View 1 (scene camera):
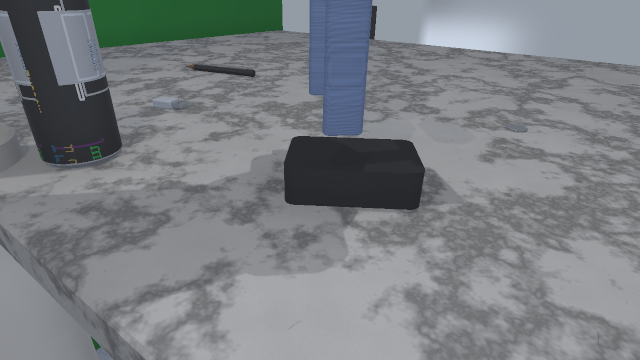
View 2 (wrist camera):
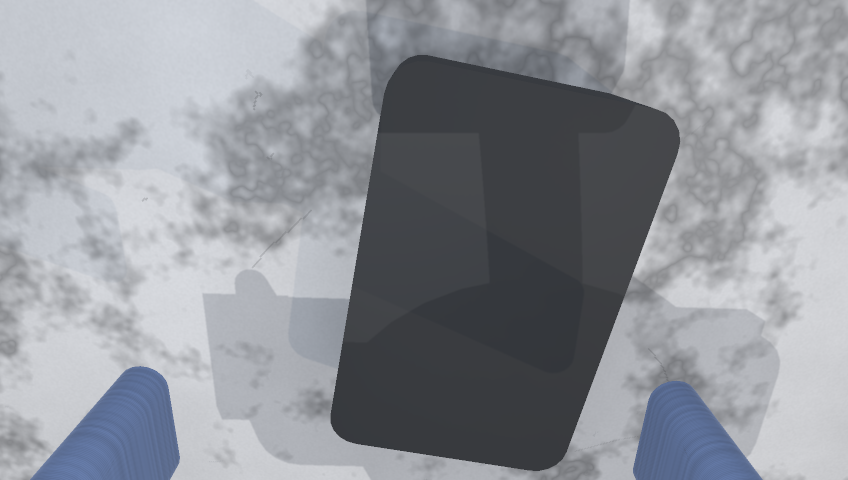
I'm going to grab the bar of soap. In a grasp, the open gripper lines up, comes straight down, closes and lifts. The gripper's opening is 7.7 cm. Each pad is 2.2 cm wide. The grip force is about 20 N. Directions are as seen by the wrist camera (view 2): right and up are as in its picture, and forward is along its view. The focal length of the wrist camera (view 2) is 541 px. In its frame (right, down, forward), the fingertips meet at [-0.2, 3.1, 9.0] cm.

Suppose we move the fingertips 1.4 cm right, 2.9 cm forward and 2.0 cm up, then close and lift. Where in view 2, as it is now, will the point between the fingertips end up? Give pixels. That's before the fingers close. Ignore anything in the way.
[474, 290]

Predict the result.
It's held firmly, and lifts cleanly.

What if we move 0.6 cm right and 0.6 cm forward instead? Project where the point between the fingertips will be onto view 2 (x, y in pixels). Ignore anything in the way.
[441, 414]
